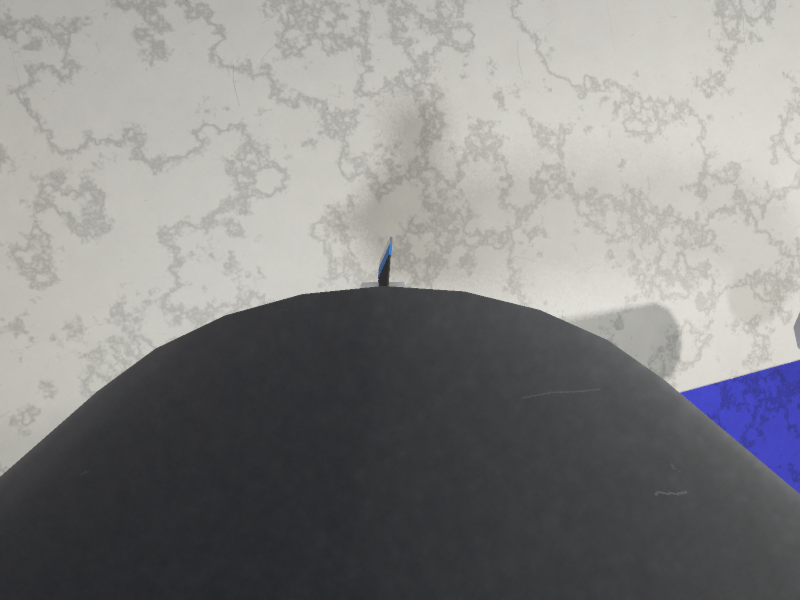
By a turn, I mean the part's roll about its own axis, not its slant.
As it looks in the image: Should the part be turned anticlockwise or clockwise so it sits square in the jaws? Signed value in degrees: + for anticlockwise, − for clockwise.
19
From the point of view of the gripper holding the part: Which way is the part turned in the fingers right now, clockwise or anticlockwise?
Clockwise
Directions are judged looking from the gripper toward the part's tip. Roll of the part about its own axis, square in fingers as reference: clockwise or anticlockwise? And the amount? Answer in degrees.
19° clockwise
